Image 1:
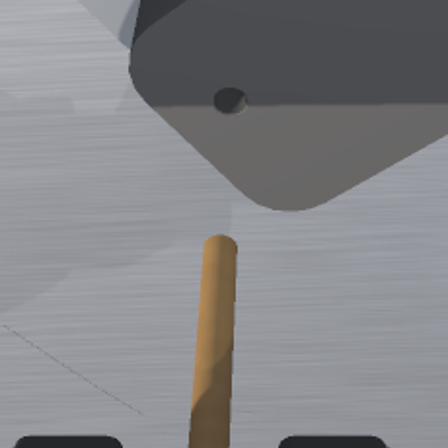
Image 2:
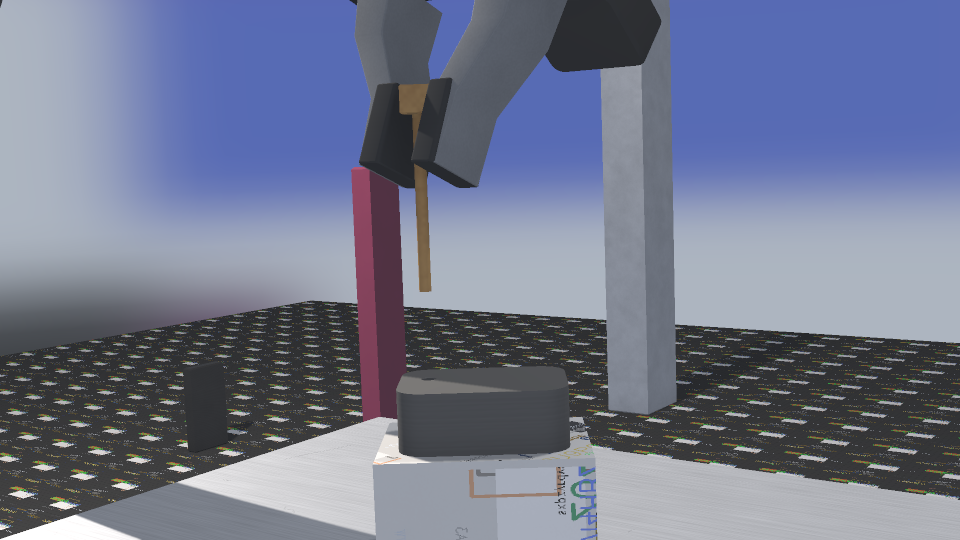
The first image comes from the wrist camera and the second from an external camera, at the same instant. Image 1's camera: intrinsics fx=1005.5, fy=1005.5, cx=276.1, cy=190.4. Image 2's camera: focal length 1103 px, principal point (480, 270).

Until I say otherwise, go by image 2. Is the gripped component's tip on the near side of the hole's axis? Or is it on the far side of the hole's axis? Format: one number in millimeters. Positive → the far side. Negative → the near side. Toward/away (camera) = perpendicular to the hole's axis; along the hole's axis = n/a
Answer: +0.3
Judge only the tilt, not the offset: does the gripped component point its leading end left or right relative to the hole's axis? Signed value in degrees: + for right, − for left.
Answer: 0
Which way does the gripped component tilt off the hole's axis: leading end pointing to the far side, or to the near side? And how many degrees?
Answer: 0°
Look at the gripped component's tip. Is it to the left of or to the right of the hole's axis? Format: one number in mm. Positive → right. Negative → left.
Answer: +0.1
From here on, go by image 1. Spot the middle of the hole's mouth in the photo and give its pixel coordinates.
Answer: (230, 101)
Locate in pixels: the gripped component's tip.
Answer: (220, 247)
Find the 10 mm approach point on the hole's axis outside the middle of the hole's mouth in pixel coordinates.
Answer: (227, 144)
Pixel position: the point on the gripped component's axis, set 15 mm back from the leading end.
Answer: (215, 340)
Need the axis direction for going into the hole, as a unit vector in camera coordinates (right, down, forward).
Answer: [0.00, -0.66, 0.75]
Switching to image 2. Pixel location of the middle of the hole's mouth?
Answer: (428, 378)
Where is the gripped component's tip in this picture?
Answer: (425, 291)
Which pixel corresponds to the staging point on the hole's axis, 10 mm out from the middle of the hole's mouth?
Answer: (427, 350)
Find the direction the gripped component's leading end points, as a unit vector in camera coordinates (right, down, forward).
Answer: [0.03, 0.99, 0.10]
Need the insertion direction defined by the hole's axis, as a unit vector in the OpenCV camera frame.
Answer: [0.04, 0.99, 0.10]
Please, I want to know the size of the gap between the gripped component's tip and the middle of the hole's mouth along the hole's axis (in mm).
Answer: 30.8
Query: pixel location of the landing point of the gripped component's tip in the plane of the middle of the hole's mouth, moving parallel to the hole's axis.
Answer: (428, 378)
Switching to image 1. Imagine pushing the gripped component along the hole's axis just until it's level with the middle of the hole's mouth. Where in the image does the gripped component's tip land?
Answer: (229, 100)
